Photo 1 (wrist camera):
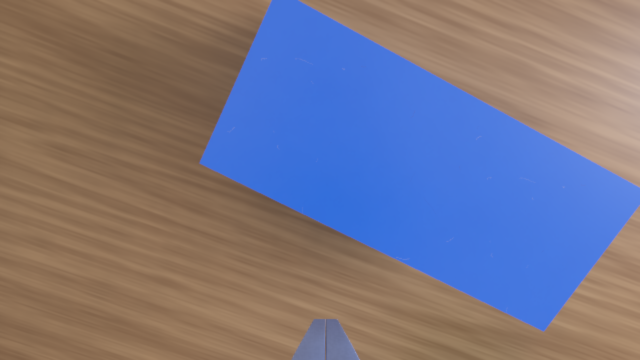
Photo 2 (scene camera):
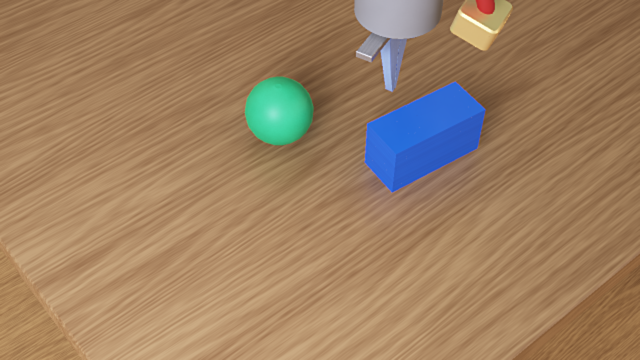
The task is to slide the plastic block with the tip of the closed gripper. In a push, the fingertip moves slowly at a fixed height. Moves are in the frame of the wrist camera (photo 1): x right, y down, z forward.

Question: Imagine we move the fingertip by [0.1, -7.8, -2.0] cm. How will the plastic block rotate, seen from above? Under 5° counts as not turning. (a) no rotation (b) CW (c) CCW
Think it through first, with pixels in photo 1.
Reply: The push goes from [325, 327] to [331, 24].
In photo 1, it goes mostly up.
The center of mass is at [403, 157]. Projected to the push's height, it's at [416, 170].
The push's line passes left of the center of mass.
Pushing up, left of the center of mass, turns it clockwise.
Answer: b

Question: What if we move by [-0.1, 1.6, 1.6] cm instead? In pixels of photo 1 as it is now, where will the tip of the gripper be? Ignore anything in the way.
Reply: [322, 358]
